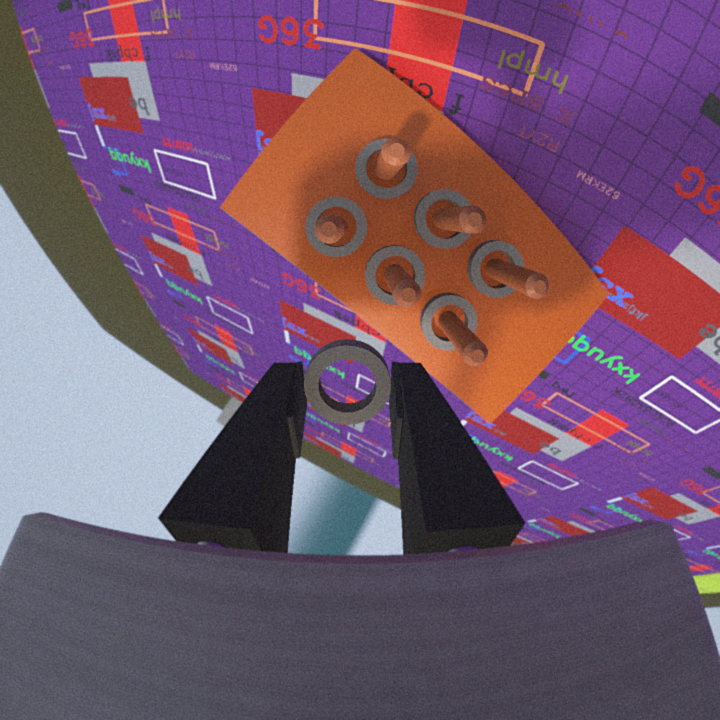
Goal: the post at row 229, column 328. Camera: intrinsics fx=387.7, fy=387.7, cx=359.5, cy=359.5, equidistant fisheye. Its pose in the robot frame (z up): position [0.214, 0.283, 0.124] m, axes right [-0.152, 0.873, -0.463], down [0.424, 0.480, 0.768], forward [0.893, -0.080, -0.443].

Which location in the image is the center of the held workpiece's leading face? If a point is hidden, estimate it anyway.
[347, 378]
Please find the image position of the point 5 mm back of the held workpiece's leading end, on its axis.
[347, 385]
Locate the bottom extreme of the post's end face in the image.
[328, 236]
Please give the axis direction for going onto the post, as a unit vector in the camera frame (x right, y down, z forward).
[-0.01, -0.35, 0.94]
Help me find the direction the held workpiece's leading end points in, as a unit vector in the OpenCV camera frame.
[0.00, -0.35, 0.94]
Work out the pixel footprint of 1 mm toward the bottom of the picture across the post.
3.6
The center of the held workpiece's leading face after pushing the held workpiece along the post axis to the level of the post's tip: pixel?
[348, 365]
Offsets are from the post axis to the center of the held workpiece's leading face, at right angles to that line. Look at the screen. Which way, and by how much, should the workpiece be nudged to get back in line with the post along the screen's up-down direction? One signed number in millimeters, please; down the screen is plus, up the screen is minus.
-40 mm
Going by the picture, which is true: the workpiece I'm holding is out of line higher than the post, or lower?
lower
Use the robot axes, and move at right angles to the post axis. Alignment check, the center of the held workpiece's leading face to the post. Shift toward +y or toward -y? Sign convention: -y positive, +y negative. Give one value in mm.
21
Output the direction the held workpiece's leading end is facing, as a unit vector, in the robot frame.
[0.69, -0.24, -0.68]
